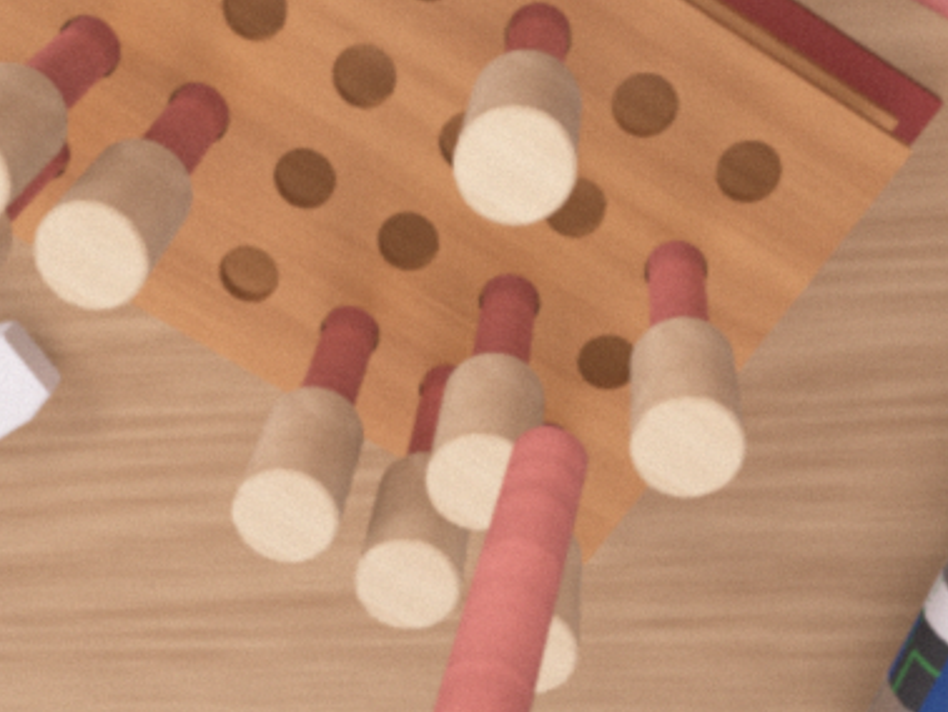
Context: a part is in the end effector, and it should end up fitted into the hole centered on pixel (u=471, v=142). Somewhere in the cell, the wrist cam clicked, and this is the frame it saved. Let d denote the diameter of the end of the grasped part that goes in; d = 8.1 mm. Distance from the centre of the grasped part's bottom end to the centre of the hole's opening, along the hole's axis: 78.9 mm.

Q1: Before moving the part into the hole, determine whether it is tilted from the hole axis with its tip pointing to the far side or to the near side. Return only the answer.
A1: near side
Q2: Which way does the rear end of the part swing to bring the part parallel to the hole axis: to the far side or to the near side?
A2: near side
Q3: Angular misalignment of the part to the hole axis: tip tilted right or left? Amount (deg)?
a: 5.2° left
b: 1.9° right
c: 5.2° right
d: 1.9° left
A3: c
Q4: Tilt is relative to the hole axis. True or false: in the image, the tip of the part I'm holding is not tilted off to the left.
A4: True
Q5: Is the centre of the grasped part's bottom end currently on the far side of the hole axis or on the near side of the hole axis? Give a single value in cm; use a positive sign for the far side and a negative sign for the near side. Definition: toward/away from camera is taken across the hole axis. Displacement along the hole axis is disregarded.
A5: 0.61
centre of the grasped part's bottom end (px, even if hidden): (551, 453)
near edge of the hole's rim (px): (475, 111)
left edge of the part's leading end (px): (523, 446)
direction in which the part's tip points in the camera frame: [0.21, -0.60, 0.77]
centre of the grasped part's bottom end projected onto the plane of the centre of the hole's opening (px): (572, 200)
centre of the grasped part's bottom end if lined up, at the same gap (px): (409, 376)
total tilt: 9.5°
